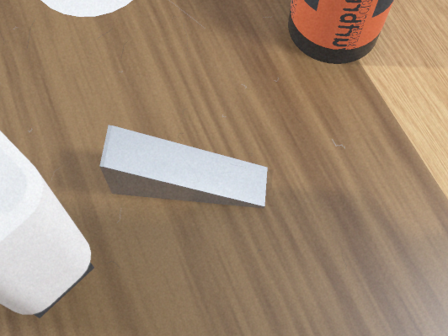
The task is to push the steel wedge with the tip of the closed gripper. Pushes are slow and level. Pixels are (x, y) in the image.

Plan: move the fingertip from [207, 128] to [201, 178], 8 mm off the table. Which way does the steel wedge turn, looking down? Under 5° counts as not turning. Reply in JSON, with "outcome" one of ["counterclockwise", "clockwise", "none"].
{"outcome": "clockwise"}

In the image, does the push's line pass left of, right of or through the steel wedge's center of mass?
Right of it

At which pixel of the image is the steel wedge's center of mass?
[167, 170]

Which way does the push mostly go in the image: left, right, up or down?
down
